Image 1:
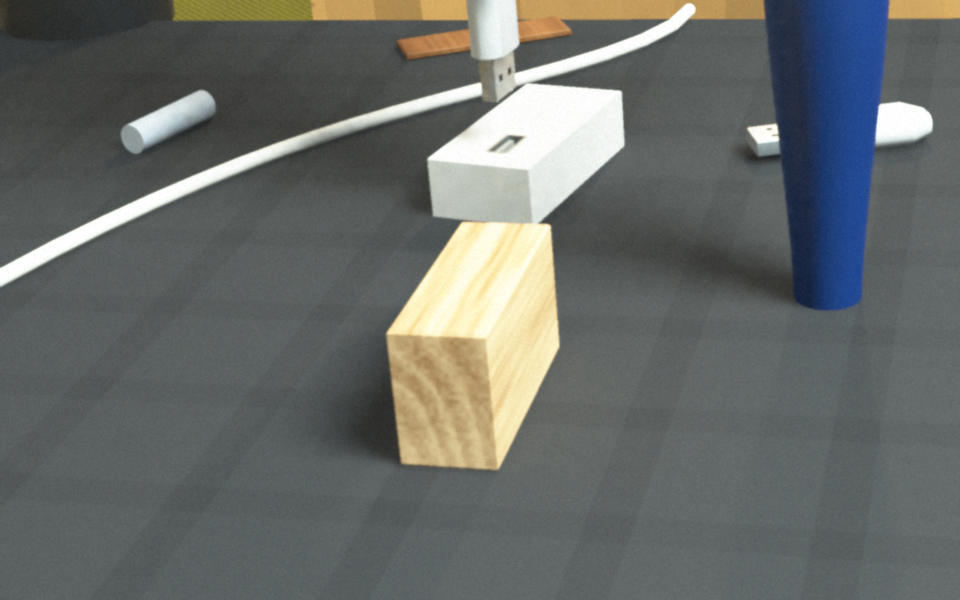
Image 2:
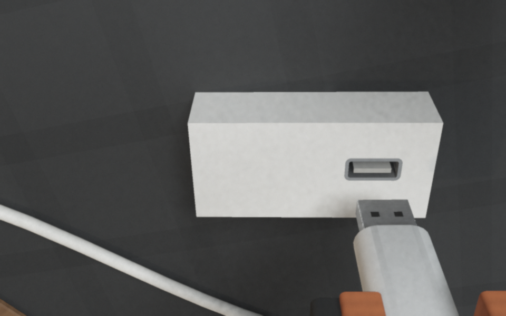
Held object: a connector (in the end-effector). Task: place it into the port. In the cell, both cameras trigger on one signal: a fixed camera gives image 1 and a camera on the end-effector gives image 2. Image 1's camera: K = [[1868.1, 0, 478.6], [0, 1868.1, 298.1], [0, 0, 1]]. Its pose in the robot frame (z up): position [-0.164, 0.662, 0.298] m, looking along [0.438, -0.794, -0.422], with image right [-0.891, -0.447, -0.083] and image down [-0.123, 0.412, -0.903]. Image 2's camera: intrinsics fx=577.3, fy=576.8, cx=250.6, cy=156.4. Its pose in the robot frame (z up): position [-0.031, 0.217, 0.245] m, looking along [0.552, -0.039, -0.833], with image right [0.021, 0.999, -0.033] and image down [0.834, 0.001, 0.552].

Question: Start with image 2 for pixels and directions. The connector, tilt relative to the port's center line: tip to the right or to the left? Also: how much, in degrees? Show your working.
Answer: Tip at (381, 206)
30 mm back along its center line: (408, 302)
If it were straight, that would be at (405, 302)
The difference has a component of 3.3 px to the right
At about 5.26 px/mm, that's 3.3 / 5.26 = 0.6 mm
Its tail end leans asin(0.6 / 30) = 1° that way, so its tip points to the left
Answer: 1° left

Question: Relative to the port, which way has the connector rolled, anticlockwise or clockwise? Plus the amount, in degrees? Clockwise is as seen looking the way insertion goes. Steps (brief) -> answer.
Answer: Across its tip, its midline runs from (356, 206) to (406, 206)
Matched to the port, that would run from (356, 206) to (406, 206)
So it's rolled about 0°
Answer: 0°

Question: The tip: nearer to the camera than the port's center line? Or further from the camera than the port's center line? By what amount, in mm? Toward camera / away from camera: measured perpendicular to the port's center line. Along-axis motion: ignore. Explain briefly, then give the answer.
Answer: Image 2: tip at (381, 206), port at (373, 169)
Image 1: tip at (499, 94), port at (506, 143)
Let g be the gap along the axis, d the offset away from image 2's camera, and s the offset to the right in image 2
s ≈ -0.2 mm
In image 2 it looks 9.0 mm out along the axis: 0.59 g + 0.81 d = 9.0
In image 1 it looks 13.3 mm out along the axis: 0.94 g + 0.07 d - 0.34 s = 13.3
Solving: g = 14.0 mm, d = 0.9 mm
Answer: 0.9 mm further
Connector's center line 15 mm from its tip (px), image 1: (494, 40)
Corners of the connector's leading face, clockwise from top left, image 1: (481, 101), (501, 85), (516, 86), (497, 102)
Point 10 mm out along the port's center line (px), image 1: (503, 108)
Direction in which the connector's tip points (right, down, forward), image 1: [0.09, 0.89, 0.44]
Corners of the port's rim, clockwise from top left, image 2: (349, 161), (399, 161), (396, 177), (347, 177)
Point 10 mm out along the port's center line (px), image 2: (379, 193)
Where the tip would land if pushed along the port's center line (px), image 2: (372, 172)
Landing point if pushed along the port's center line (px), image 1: (503, 143)

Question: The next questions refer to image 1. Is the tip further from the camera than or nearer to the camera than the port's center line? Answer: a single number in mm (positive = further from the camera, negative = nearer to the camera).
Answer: 0.4

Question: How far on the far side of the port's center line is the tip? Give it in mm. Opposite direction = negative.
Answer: 0.4
